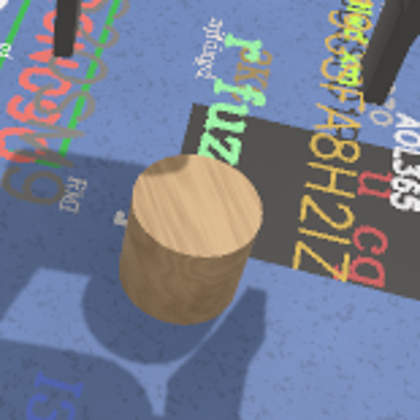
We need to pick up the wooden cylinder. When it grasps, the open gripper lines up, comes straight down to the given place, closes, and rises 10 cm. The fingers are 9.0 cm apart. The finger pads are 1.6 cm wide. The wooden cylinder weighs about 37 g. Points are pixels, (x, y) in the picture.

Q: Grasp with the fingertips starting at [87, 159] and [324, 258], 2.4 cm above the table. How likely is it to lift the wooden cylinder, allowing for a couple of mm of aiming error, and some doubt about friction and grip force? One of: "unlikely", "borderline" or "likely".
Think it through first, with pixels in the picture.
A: Way in: clear.
The fingers overlap it by 1.7 cm from their tips.
Width at the pads: 4.1 cm
Once gripped, the pads press on it about 15° from head-on.
Weight: about 37 g
Center of mass: [186, 240], 1.4 cm horizontally from the middle of where it's gripped
The pads can hold that.
Answer: likely
